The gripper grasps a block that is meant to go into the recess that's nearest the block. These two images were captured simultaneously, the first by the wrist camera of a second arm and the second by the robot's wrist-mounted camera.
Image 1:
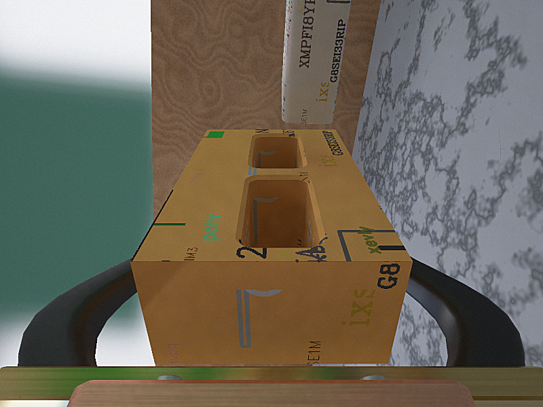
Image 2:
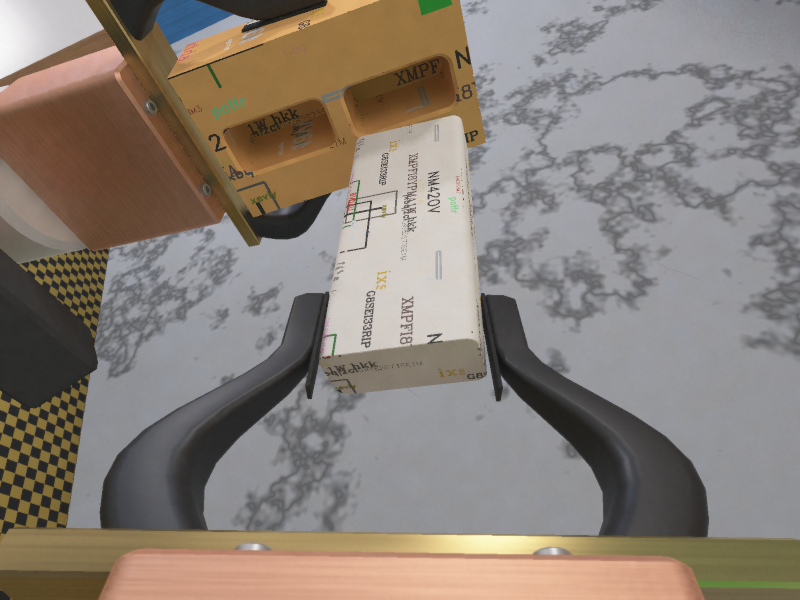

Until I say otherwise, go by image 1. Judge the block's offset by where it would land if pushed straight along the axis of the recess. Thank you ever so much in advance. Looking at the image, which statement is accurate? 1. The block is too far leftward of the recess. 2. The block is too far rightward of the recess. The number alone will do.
2
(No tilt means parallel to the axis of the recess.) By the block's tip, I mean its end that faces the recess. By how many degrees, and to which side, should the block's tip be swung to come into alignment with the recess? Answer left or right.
3 degrees, right
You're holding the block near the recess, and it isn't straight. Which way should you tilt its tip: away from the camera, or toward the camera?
toward
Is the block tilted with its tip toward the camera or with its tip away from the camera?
It's tilted 9° with its tip away from the camera.
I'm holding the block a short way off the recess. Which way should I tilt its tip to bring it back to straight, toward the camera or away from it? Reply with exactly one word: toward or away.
toward
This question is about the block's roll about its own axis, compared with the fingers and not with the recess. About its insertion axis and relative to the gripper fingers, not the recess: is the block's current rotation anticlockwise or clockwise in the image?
anticlockwise
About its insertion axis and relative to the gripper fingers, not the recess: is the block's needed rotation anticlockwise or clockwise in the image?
clockwise
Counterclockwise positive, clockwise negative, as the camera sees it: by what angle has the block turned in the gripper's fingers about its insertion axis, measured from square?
15°
